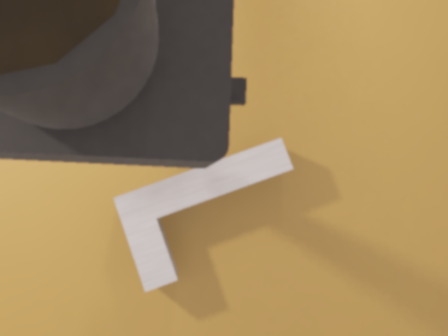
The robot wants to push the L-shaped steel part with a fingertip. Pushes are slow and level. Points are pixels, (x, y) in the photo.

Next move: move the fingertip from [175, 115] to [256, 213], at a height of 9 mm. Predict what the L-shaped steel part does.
It slides, and turns clockwise by about 40° (seen from above).
